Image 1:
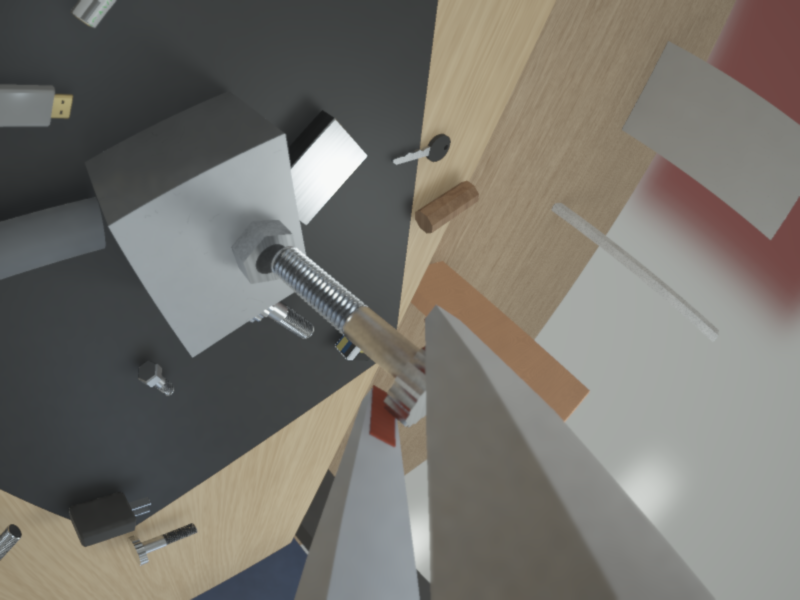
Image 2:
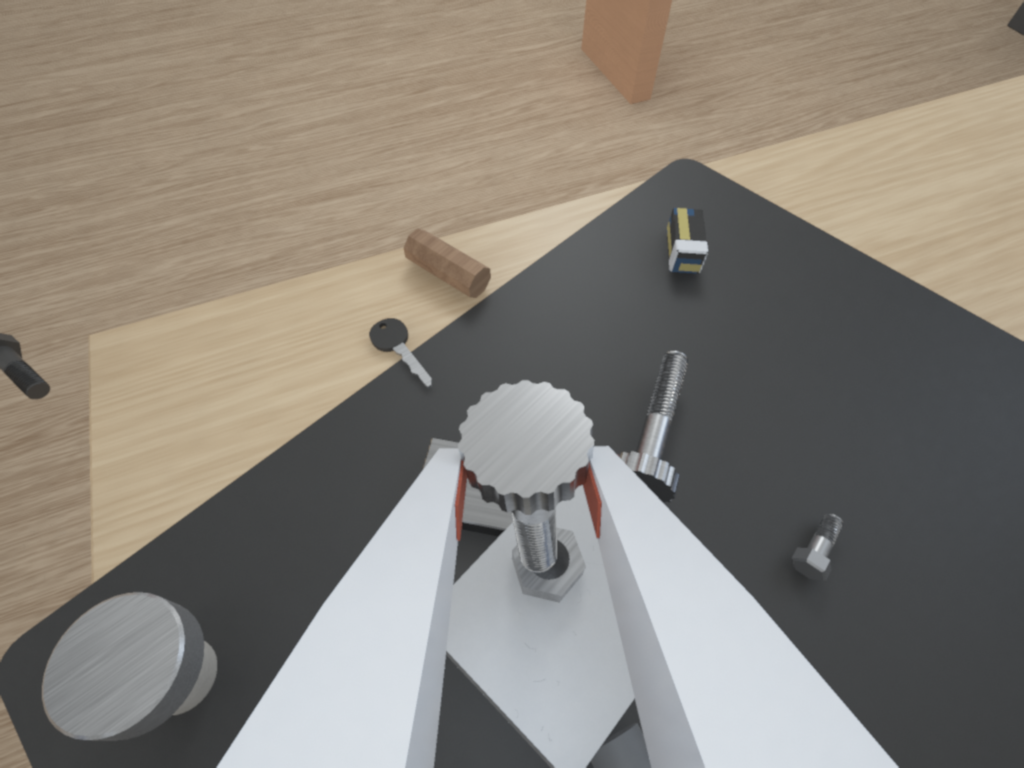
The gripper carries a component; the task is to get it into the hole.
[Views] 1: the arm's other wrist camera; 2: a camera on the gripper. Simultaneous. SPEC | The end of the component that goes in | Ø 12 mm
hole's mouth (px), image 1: (271, 259)
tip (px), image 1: (283, 259)
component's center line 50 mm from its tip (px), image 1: (387, 347)
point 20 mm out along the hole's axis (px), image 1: (301, 293)
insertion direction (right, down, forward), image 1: [-0.66, -0.63, 0.42]
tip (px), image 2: (538, 554)
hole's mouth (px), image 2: (548, 558)
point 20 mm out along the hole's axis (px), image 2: (552, 539)
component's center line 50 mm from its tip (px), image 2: (530, 479)
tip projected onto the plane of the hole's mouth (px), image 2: (537, 559)
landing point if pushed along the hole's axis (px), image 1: (276, 250)

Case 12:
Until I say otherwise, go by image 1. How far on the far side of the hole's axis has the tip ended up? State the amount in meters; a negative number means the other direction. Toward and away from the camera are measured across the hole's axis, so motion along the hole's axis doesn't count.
-0.0018

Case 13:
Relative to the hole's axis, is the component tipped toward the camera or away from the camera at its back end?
away

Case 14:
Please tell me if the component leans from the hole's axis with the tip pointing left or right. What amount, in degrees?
left, 6.0 degrees

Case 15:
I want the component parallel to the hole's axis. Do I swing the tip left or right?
right

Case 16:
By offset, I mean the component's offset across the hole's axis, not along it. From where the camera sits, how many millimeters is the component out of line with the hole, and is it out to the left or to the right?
3.2 mm, to the right

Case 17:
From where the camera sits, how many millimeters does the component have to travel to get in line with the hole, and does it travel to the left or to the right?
3.2 mm, to the left

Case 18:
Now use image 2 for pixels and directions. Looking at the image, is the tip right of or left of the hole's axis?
left
